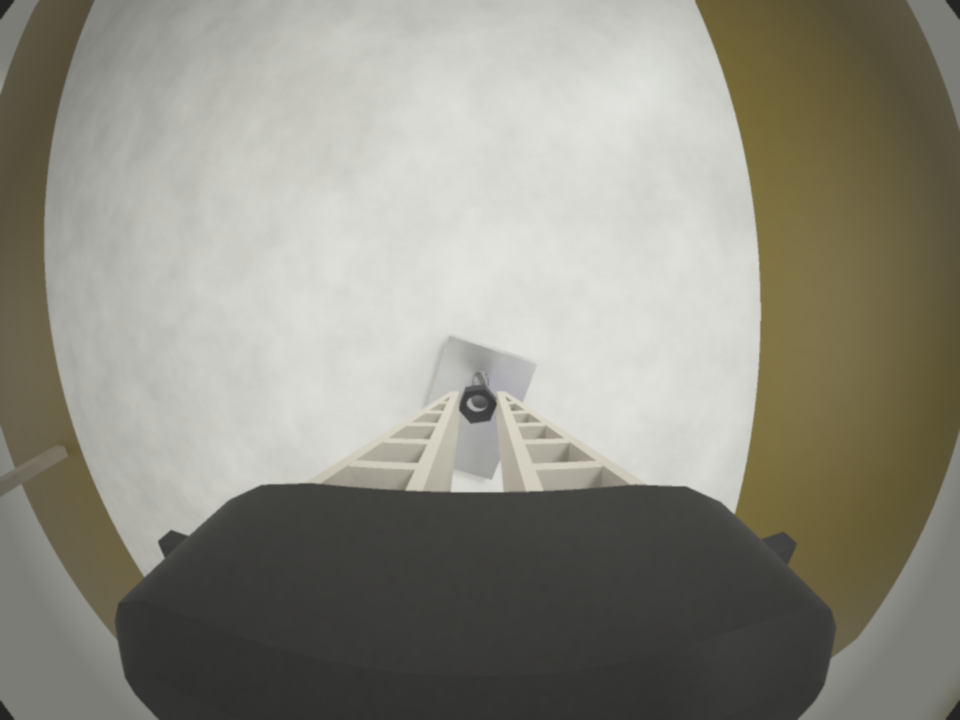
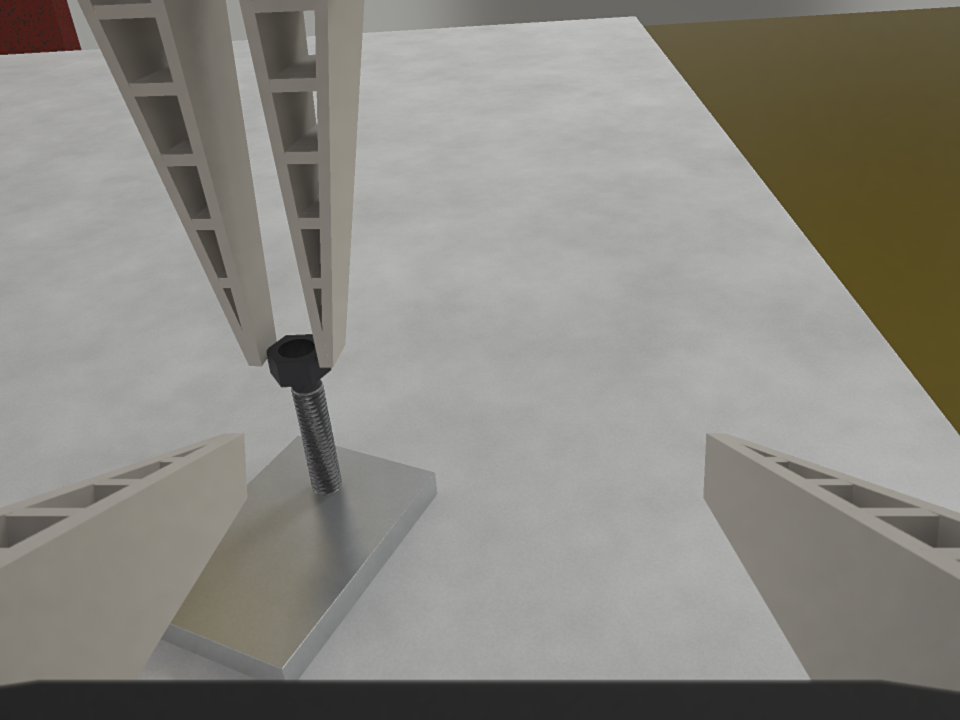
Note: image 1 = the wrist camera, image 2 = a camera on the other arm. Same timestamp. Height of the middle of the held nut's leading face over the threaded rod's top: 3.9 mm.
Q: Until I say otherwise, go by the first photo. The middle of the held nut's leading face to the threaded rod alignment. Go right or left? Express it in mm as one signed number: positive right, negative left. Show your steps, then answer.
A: Leading end at (477, 400), threaded rod at (480, 400)
Gap along the axis ≈ 3.9 mm
Pushed straight on, it lands at (477, 398)
Its miss has a component of 3.0 px left
Scale that way ≈ 2.02 px/mm
Offset = 3.0 / 2.02 = 1.5 mm
So: 1.5

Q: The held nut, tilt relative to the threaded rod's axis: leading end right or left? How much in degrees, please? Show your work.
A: Leading end at (477, 400)
10 mm back along its center line: (477, 407)
If it were straight, that would be at (477, 407)
The difference has a component of 0.3 px right
At about 2.18 px/mm, that's 0.3 / 2.18 = 0.1 mm
Its tail end leans asin(0.1 / 10) = 1° that way, so its leading end points left
So: 1 deg left

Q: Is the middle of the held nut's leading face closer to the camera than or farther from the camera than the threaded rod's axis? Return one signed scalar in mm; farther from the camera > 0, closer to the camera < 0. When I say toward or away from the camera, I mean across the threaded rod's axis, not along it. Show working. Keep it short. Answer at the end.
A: The first photo: leading end at (477, 400), threaded rod at (480, 400)
The second photo: leading end at (301, 372), threaded rod at (306, 385)
Let g be the gap along the axis, d the offset away from the first photo's camera, and s the offset to the right in the first photo
s ≈ -1.5 mm
In the first photo it looks 0.3 mm out along the axis: 0.32 g + 0.95 d + 0.01 s = 0.3
In the second photo it looks 4.1 mm out along the axis: 0.84 g - 0.49 d - 0.21 s = 4.1
Solving: g = 3.9 mm, d = -1.0 mm
So: -1.0
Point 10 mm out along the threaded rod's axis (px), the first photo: (480, 407)
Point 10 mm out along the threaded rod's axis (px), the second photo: (301, 357)
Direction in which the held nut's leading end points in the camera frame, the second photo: [0.04, 0.84, 0.54]
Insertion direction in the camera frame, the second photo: [0.06, 0.84, 0.54]
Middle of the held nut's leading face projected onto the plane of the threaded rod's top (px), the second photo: (303, 383)

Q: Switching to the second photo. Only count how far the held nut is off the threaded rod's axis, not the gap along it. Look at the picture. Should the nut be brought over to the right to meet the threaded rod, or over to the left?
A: right
